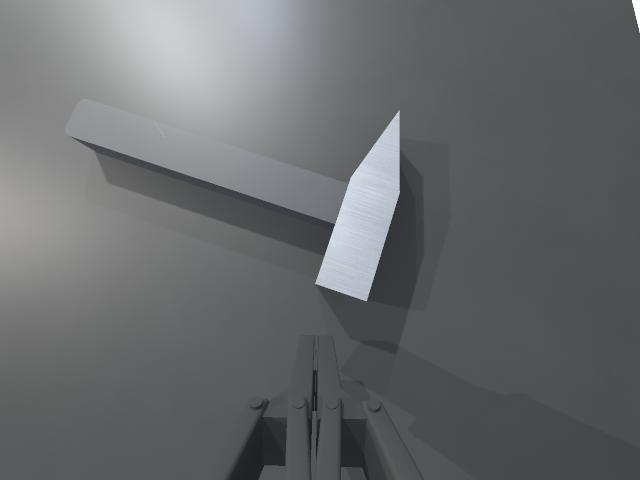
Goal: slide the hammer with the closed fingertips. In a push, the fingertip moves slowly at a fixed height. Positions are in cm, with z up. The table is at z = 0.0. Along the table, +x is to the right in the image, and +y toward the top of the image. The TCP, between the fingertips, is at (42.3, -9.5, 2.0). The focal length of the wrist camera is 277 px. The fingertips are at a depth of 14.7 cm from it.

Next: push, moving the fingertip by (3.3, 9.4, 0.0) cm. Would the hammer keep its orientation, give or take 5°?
No

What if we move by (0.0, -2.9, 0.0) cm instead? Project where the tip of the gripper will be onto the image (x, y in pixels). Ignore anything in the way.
(315, 414)

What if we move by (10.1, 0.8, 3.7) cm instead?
(565, 354)

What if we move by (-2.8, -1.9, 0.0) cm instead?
(261, 392)

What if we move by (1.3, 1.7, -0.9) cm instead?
(339, 317)
